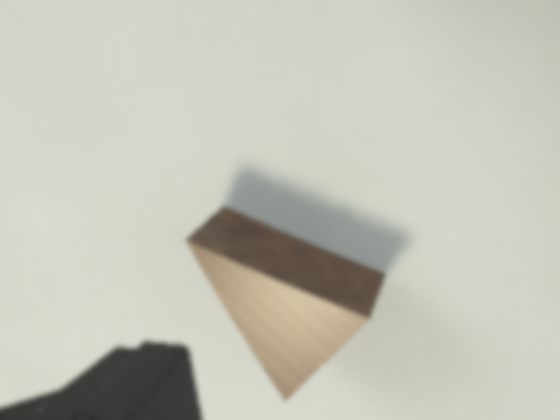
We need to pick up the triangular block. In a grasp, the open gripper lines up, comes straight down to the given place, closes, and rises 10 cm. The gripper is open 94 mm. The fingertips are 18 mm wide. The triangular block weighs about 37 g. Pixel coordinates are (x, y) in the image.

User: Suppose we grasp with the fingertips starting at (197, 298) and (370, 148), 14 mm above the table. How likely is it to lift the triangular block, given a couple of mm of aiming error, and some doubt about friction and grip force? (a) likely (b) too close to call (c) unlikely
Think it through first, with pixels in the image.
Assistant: Way in: clear.
The fingers overlap it by 26 mm from their tips.
Width at the pads: 20 mm
Once gripped, the pads press on it about 20° from head-on.
Weight: about 37 g
Center of mass: (292, 299), 22 mm horizontally from the middle of where it's gripped
The pads can hold that.
Answer: a
